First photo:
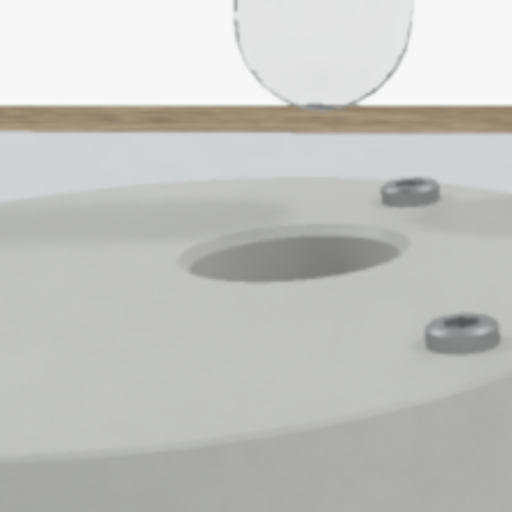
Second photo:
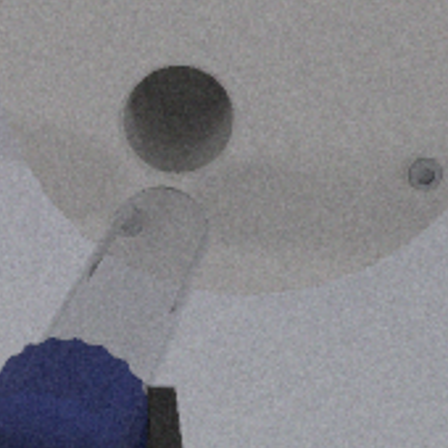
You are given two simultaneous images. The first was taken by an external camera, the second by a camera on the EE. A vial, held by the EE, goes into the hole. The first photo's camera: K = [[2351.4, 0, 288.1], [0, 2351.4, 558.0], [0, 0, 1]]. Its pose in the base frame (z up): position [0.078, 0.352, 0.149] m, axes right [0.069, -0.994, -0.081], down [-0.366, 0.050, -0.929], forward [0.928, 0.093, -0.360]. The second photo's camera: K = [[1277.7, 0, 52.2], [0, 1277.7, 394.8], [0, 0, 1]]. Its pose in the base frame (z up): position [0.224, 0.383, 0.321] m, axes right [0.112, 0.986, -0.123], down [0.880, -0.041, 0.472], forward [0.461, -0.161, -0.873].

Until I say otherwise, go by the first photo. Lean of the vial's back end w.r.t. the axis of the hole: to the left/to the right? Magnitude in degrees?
Right, 7°
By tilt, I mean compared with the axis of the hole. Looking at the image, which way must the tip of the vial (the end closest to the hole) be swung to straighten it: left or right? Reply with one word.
right
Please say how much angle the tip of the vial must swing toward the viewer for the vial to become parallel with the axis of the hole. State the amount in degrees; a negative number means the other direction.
1
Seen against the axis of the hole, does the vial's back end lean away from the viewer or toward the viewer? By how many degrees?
Toward, 1°
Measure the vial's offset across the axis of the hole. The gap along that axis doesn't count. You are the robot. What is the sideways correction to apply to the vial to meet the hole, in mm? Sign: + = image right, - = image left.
-3.4 mm
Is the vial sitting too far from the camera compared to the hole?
Yes
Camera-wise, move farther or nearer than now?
Nearer
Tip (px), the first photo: (318,107)
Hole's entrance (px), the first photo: (293,251)
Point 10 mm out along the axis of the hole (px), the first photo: (284,143)
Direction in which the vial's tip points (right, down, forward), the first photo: [-0.05, 0.92, 0.38]
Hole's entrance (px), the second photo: (178,122)
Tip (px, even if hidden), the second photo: (168,219)
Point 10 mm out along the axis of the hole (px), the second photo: (175,138)
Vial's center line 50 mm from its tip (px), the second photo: (107,340)
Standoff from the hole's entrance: 10.4 mm
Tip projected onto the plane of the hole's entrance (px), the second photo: (171,199)
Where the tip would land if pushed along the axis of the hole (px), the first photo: (326,214)
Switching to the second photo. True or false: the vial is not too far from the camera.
False
